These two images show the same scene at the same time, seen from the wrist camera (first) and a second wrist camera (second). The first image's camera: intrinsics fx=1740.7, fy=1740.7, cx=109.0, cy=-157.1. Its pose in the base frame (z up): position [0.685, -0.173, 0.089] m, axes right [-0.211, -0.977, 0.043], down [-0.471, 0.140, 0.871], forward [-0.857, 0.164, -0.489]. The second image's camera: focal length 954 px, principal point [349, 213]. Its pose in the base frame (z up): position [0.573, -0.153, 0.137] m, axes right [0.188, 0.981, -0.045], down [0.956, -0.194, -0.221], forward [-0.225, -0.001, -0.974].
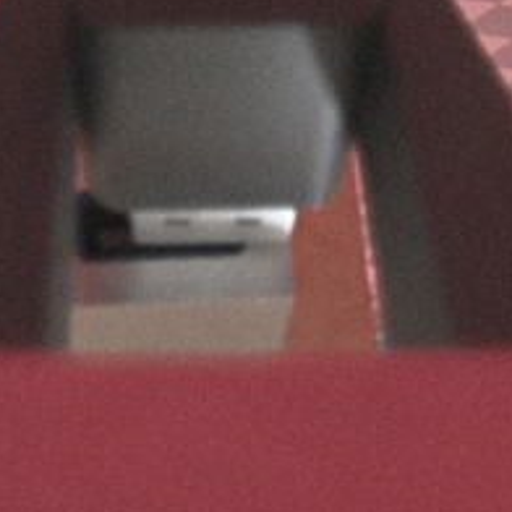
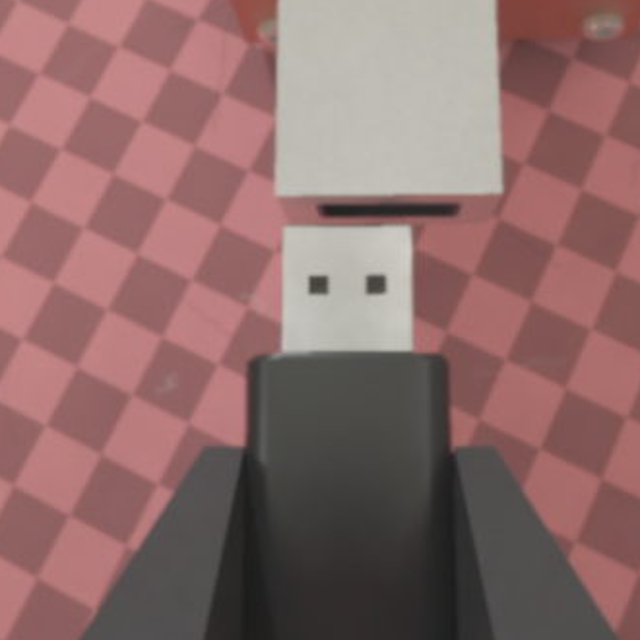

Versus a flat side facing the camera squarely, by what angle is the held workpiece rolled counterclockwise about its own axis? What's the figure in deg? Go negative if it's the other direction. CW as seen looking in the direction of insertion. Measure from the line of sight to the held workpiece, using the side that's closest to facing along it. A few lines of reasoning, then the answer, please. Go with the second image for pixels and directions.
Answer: Across its tip, its midline runs from [283, 229] to [409, 228]
Square to the camera, that would run from [283, 229] to [409, 228]
So it's rolled about 0°
=> 0
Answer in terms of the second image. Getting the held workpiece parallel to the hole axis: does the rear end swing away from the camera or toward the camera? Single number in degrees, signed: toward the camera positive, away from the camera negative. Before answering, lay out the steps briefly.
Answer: Tip at [346, 229]
30 mm back along its center line: [349, 561]
If it were straight, that would be at [346, 561]
The difference has a component of 0.0 px away from the camera
At about 1.54 px/mm, that's 0.0 / 1.54 = 0.0 mm
Its rear end leans asin(0.0 / 30) = 0° that way
=> 0
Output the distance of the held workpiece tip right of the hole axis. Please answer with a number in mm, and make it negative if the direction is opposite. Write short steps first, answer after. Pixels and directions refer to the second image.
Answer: Tip at [346, 229], hole at [388, 210]
Gap along the axis ≈ 1.8 mm
Pushed straight in, it lands at [346, 210]
Its miss has a component of 41.5 px left
Scale that way ≈ 10.45 px/mm
Offset = 41.5 / 10.45 = 4.0 mm
=> -4.0
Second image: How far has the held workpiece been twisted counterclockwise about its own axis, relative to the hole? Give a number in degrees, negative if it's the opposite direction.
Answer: -3
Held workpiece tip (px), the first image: [210, 214]
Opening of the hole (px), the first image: [159, 222]
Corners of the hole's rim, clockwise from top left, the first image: [80, 196], [234, 189], [239, 248], [82, 256]
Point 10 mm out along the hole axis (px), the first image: [159, 182]
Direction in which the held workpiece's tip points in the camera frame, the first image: [0.03, 0.49, 0.87]
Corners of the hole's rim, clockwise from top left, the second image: [322, 205], [454, 203], [451, 215], [325, 216]
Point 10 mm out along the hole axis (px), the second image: [389, 314]
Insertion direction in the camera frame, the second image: [0.00, -0.98, 0.22]
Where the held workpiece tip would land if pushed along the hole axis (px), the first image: [209, 221]
